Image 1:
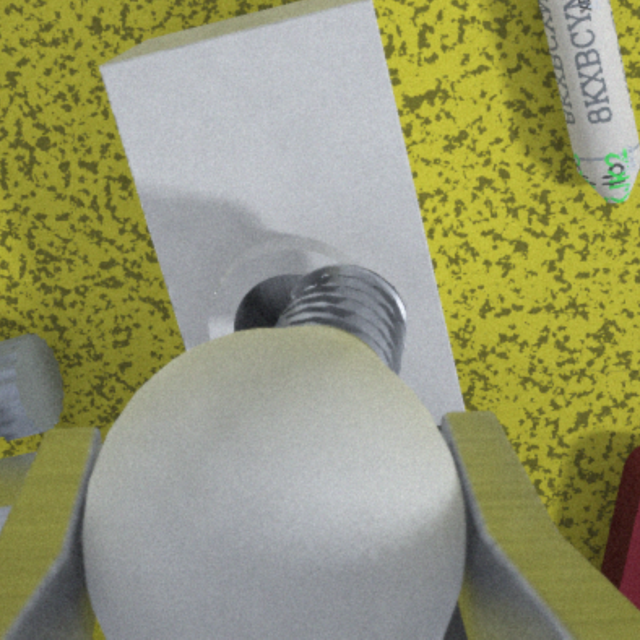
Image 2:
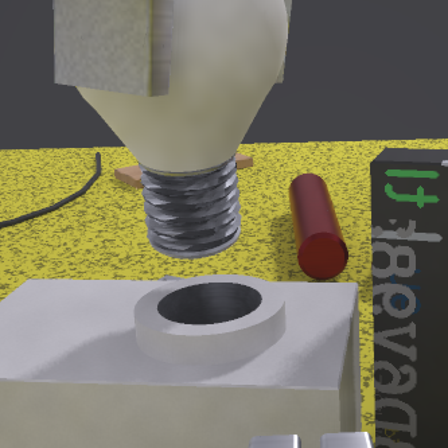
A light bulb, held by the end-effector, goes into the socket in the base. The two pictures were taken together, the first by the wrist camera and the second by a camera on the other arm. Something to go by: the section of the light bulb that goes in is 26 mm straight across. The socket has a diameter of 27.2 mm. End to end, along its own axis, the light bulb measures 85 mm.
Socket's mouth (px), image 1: (293,329)
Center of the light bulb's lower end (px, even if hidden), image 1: (348,315)
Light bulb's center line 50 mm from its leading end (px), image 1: (288,479)
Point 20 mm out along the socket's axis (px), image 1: (287,373)
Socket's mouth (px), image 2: (210,302)
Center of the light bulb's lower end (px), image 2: (195,236)
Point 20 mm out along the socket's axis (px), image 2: (204,229)
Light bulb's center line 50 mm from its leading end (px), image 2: (178,61)
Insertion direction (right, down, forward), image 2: [0.03, 0.96, 0.26]
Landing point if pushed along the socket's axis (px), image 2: (199,280)
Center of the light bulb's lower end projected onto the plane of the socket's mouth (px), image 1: (347,290)
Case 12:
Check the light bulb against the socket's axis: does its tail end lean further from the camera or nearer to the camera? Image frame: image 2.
Nearer
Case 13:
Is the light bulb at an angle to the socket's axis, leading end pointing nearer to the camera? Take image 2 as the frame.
No
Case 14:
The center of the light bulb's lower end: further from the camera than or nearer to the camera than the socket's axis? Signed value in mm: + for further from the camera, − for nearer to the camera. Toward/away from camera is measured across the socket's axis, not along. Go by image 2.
15.7
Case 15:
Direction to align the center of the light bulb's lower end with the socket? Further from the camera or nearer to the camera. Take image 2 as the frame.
Nearer
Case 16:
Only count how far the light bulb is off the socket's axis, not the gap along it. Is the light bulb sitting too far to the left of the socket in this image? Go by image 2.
Yes
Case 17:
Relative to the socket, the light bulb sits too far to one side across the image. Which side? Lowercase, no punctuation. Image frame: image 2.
left
